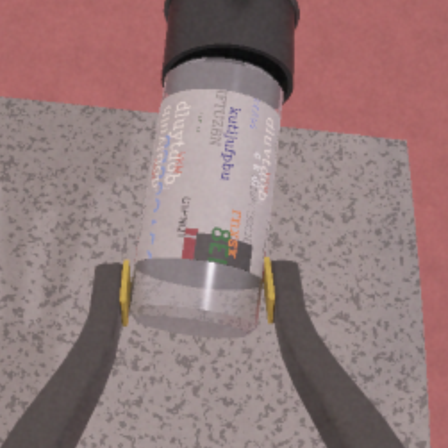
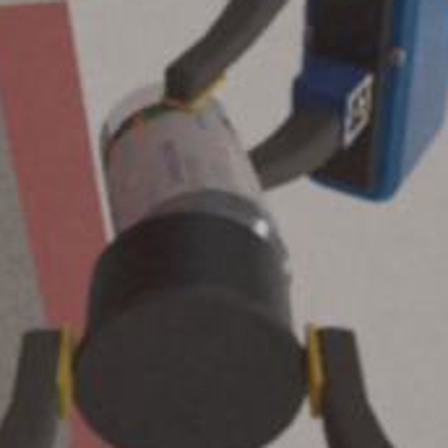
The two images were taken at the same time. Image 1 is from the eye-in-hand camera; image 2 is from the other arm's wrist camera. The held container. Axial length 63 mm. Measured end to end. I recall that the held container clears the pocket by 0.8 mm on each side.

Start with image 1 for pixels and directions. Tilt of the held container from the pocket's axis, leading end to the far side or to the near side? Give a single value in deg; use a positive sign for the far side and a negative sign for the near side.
-8
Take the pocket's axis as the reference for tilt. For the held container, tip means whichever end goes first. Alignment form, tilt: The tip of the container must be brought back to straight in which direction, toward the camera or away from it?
The tip must be brought back 8° away from the camera.
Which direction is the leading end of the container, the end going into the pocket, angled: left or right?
right
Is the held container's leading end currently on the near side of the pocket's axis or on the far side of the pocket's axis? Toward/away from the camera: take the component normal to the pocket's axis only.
near side
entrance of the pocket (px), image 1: (227, 84)
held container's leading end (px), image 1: (224, 82)
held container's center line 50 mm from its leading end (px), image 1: (198, 274)
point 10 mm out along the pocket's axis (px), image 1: (225, 116)
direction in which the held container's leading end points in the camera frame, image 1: [0.13, -0.92, 0.37]
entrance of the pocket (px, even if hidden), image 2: (188, 294)
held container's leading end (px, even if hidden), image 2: (210, 290)
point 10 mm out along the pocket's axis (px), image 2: (188, 261)
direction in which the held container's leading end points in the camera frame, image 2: [0.16, 0.41, -0.90]
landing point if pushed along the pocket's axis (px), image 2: (210, 297)
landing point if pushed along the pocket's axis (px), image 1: (225, 75)
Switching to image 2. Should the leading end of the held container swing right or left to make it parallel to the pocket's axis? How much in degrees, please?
left, 8 deg
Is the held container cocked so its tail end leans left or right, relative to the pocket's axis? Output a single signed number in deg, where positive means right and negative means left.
-8
